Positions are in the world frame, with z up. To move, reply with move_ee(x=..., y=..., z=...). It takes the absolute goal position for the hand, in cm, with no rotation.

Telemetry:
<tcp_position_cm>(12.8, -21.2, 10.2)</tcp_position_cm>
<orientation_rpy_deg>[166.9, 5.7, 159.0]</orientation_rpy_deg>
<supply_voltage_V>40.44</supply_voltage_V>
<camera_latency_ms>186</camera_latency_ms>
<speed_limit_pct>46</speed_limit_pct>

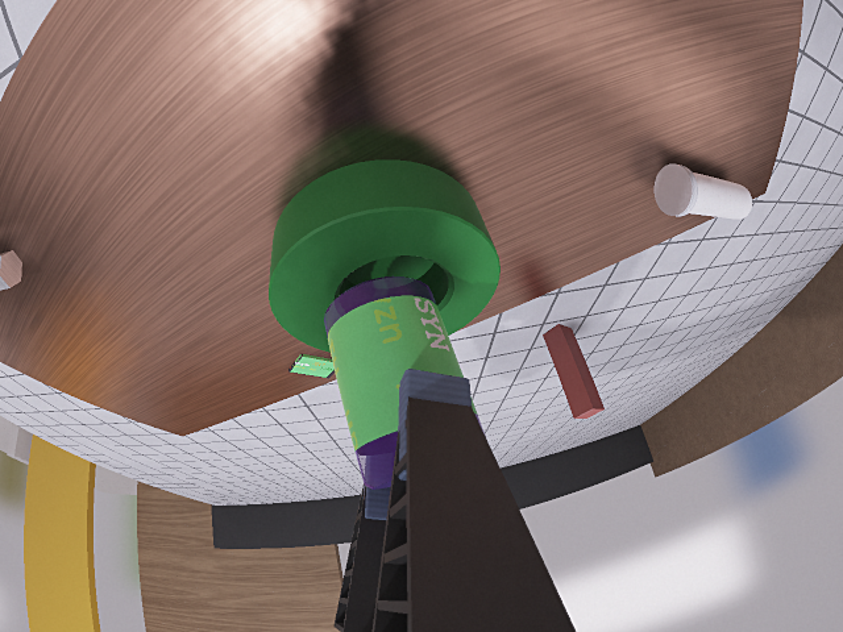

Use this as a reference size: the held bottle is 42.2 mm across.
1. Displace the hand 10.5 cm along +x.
move_ee(x=23.3, y=-21.2, z=10.2)
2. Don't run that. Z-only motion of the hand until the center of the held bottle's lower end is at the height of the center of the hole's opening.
move_ee(x=12.8, y=-21.2, z=9.2)
